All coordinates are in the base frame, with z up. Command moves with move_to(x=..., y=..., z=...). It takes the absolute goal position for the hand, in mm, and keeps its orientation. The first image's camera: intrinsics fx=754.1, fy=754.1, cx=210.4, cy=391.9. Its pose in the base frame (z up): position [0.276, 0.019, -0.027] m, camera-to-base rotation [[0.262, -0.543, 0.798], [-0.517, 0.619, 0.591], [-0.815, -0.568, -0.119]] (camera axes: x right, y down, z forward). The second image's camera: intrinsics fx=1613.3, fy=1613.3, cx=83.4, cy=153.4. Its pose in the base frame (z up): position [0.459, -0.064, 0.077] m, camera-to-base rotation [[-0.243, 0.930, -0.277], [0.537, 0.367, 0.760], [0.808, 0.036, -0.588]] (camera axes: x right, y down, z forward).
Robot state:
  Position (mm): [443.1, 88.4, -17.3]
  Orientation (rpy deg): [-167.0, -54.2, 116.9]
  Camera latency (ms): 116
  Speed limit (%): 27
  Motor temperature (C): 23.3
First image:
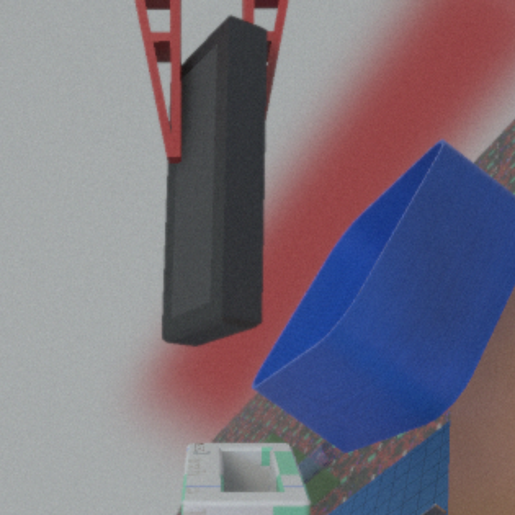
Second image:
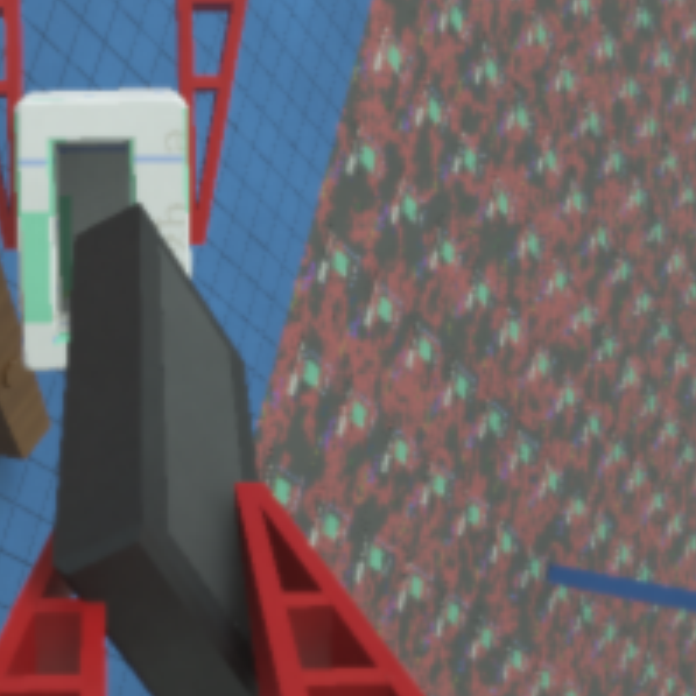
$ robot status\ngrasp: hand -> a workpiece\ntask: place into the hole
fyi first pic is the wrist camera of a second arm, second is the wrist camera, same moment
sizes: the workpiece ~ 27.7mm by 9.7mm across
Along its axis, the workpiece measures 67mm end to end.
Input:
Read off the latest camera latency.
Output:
116 ms

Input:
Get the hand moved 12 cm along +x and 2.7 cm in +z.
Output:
move_to(x=563.1, y=88.4, z=9.7)

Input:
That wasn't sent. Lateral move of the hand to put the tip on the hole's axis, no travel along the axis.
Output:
move_to(x=442.2, y=82.1, z=-24.7)
